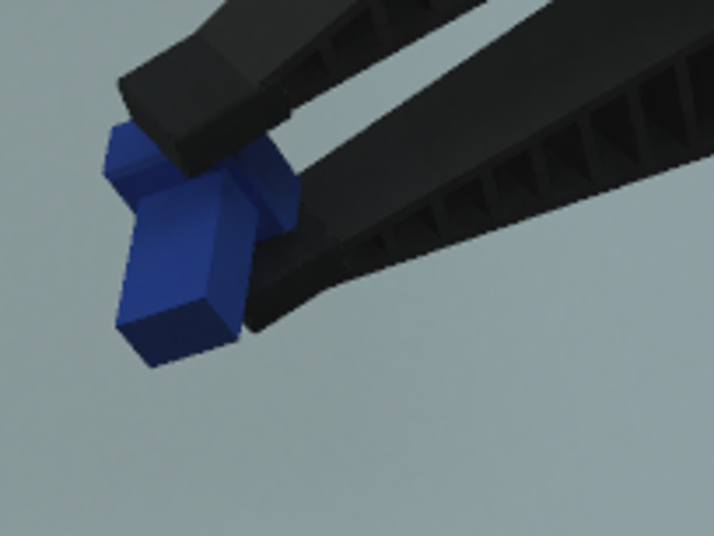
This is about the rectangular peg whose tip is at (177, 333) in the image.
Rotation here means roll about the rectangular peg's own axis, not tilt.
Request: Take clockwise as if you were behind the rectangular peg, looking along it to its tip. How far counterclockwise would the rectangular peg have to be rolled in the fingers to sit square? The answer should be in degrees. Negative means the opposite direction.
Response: 13
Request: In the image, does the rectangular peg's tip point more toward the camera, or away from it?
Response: Toward
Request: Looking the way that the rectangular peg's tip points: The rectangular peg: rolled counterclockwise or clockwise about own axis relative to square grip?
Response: Clockwise
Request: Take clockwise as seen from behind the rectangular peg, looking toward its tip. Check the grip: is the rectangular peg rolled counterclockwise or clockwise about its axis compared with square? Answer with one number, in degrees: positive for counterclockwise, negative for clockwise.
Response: -13
